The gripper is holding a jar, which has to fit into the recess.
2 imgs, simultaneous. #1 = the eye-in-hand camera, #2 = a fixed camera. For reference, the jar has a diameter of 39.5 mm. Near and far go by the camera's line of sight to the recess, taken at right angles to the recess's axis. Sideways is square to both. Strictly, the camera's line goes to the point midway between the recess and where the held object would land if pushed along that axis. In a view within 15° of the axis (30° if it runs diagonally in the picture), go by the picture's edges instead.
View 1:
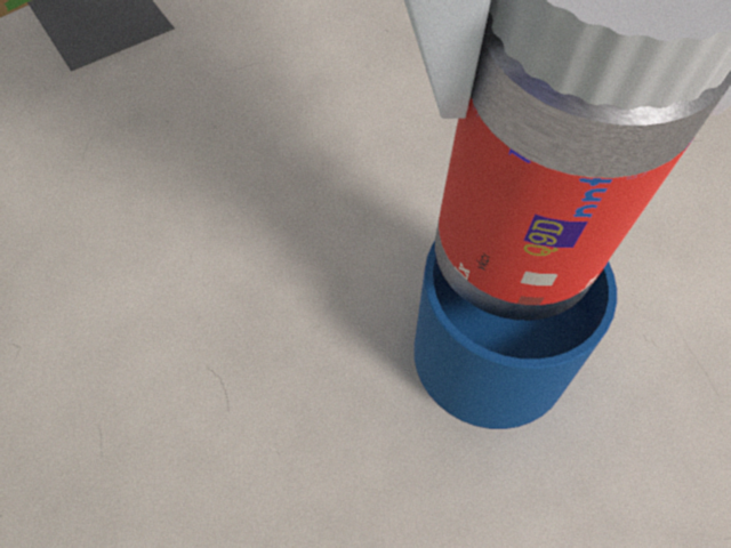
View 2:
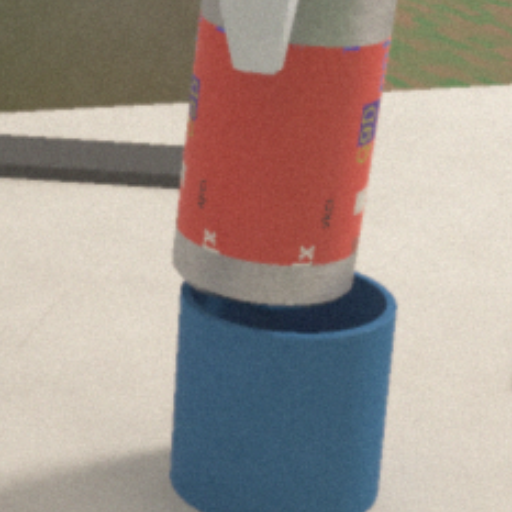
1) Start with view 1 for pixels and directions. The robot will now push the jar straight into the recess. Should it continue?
Not yet. Tilt the jar's back end 3° further from the camera, pivoting on its lower end. Move the jar 4 mm to the right and 5 mm nearer to the camera. Then slide it straight in.
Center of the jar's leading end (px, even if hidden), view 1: [513, 250]
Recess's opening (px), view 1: [520, 278]
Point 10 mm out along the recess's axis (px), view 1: [528, 257]
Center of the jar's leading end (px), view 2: [260, 277]
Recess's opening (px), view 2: [288, 294]
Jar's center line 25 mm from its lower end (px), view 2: [275, 169]
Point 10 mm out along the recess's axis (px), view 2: [291, 251]
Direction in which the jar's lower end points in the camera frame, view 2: [-0.09, 0.93, 0.36]
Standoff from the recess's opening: 3 mm
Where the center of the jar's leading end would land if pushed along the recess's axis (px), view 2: [259, 292]
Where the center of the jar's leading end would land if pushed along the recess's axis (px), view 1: [511, 258]

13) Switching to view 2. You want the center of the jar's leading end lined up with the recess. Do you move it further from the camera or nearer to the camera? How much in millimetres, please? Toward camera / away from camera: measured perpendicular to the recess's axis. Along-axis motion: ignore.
0 mm
